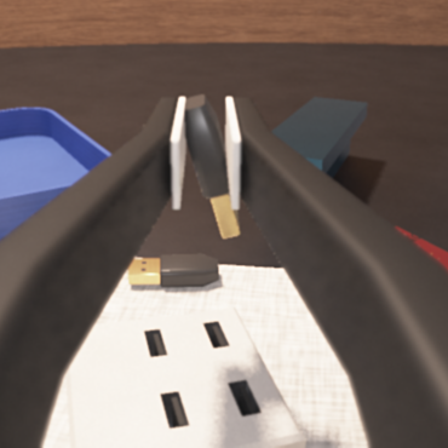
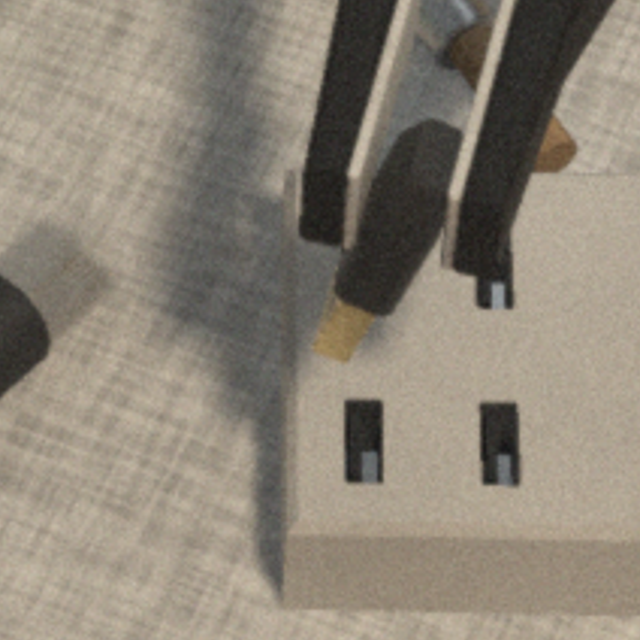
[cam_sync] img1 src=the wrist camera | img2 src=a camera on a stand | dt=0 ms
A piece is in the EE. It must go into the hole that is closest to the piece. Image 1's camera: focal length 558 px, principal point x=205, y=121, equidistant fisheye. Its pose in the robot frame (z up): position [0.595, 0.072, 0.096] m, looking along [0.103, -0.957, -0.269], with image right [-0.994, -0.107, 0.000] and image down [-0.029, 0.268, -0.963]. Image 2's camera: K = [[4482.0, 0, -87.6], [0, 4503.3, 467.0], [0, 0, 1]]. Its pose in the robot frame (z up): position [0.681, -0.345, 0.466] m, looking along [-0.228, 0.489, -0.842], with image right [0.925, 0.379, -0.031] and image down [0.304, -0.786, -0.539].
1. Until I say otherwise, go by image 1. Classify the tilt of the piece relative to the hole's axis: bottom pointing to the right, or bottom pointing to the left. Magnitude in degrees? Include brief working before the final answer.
Bottom at x=230, y=225
30 mm back along its center line: x=198, y=117
If it were straight, that would be at x=232, y=110
The difference has a component of 33.3 px to the left
At about 4.24 px/mm, that's 33.3 / 4.24 = 7.9 mm
Its rear end leans asin(7.9 / 30) = 15° that way, so its bottom points to the right
Final answer: 15° right
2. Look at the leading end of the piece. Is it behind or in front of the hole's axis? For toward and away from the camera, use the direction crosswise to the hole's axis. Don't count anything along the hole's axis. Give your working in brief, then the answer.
Image 1: bottom at x=230, y=225, hole at x=216, y=334
Image 2: bottom at x=339, y=319, hole at x=363, y=441
Let g be the gap along the axis, d the offset away from image 1's camera, and s the offset to the right in image 1
s ≈ 3.4 mm
In image 1 it looks 27.8 mm out along the axis: 0.79 g + 0.61 d - 0.01 s = 27.8
In image 2 it looks 13.8 mm out along the axis: 0.55 g - 0.82 d + 0.15 s = 13.8
Solving: g = 31.5 mm, d = 4.9 mm
Final answer: Behind
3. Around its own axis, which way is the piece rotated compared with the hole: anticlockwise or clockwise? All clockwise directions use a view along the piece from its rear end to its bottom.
Clockwise
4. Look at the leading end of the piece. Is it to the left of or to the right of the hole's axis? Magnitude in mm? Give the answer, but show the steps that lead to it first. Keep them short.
Bottom at x=230, y=225, hole at x=216, y=334
Gap along the axis ≈ 31.5 mm
Pushed straight in, it lands at x=228, y=324
Its miss has a component of 12.2 px to the right
Scale that way ≈ 3.63 px/mm
Offset = 12.2 / 3.63 = 3.4 mm
Final answer: 3.4 mm right
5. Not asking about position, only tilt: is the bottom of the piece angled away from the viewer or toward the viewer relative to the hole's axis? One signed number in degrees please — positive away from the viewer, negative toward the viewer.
+4
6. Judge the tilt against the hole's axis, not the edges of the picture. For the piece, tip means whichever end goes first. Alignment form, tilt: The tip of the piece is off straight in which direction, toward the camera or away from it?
The tip is off straight by 4° away from the camera.
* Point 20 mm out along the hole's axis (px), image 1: x=216, y=272
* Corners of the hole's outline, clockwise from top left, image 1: x=202, y=322, x=218, y=320, x=230, y=346, x=213, y=349
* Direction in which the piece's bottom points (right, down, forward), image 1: [0.26, 0.91, 0.31]
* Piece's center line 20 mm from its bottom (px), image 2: x=396, y=224
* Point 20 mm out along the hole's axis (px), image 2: x=372, y=349
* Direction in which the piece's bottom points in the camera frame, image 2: [-0.24, 0.51, 0.83]
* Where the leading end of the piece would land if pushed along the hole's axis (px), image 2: x=327, y=465
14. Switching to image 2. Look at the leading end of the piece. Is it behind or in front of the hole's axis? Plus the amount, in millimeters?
4.0 mm in front
